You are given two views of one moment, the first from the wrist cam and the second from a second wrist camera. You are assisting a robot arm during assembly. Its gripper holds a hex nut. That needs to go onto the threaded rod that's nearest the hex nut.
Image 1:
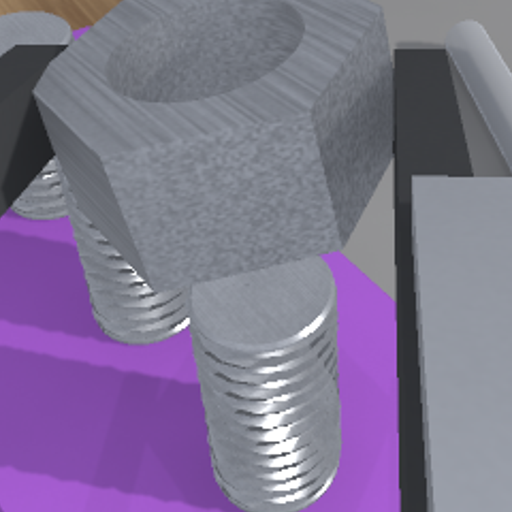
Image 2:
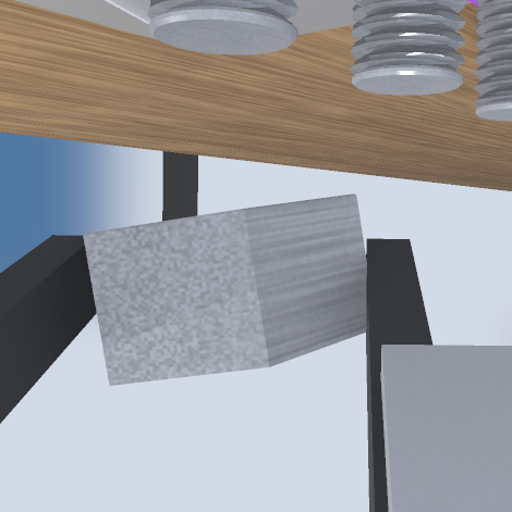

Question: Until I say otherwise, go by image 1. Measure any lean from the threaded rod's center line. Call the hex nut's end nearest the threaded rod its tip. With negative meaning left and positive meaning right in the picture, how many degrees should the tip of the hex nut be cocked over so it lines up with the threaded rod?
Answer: -9°
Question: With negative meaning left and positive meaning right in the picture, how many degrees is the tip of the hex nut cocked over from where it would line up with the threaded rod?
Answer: 9°
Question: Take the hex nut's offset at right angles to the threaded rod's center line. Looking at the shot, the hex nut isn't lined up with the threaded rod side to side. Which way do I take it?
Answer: Right
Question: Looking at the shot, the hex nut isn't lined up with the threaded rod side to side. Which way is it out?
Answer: Left
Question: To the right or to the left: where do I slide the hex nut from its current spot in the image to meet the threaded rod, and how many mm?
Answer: To the right, 0.8 mm
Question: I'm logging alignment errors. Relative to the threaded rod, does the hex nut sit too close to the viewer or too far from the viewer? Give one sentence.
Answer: It sits too close to the viewer.
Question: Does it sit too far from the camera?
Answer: No.
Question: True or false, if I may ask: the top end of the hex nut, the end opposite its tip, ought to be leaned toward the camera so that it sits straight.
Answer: True
